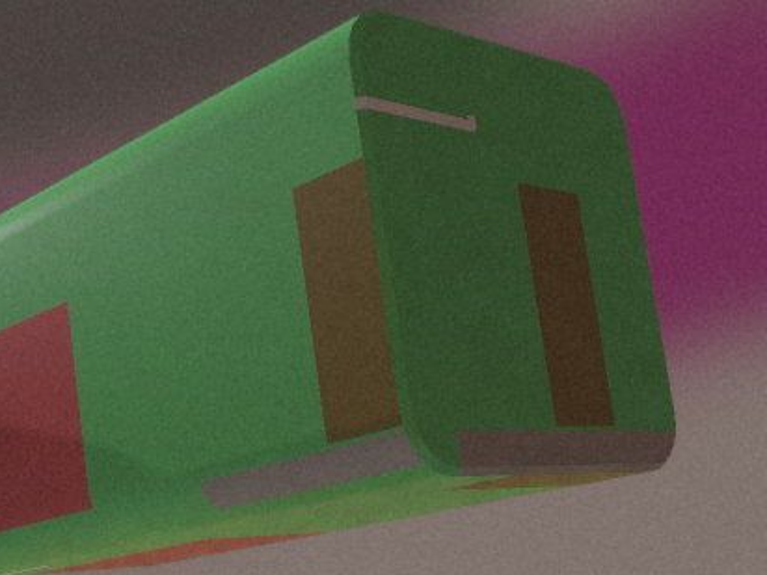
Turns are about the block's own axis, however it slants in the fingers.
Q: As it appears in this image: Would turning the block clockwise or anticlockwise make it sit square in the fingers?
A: anticlockwise
